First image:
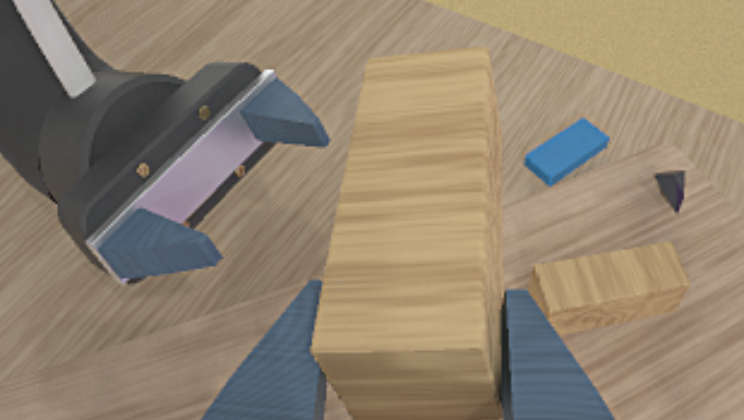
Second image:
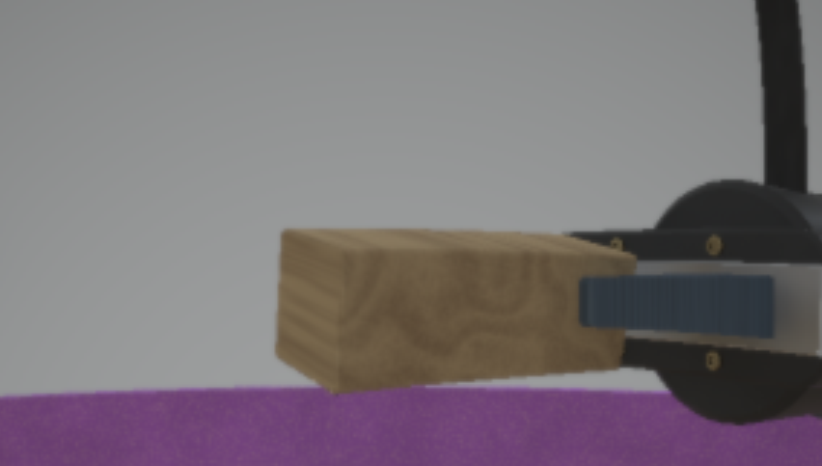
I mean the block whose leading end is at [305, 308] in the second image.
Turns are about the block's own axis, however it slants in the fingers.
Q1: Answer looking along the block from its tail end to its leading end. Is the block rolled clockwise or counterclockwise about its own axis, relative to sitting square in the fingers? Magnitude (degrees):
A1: 13° counterclockwise
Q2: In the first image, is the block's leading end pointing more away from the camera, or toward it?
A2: Away
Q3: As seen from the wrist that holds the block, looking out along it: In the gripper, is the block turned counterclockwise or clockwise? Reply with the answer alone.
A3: Counterclockwise
